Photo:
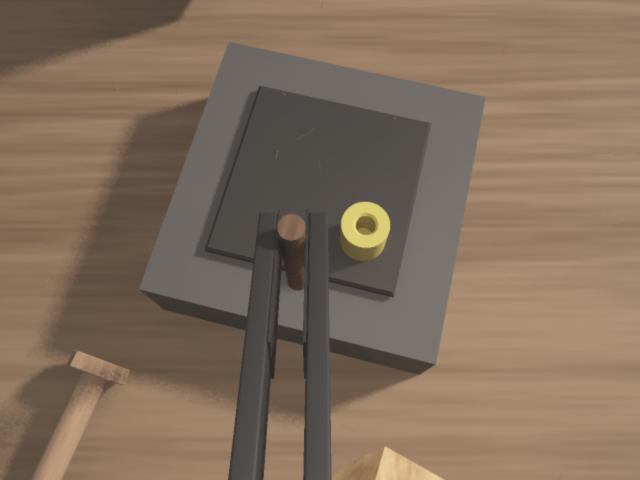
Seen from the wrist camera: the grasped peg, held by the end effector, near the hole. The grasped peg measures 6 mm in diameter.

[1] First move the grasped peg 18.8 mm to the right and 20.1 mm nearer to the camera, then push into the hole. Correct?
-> No. That move goes the wrong way. Move the grasped peg 18.8 mm to the right and 20.1 mm further from the camera. Then slide it straight in.
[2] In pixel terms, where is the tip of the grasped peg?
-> (297, 280)
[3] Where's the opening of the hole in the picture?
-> (365, 224)
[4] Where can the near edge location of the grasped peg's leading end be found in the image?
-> (296, 290)
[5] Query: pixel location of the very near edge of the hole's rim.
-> (365, 234)
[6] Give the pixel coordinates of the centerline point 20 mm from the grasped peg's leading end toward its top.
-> (295, 259)
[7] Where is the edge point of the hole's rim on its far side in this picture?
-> (366, 214)
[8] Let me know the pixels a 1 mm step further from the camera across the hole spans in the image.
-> 3.1
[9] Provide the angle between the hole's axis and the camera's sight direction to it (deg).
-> 21°
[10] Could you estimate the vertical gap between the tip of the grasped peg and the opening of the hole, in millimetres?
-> 4.3 mm
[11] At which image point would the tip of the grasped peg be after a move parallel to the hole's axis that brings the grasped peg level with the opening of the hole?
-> (298, 284)
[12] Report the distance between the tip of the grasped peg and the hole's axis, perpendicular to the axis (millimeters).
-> 27.5 mm
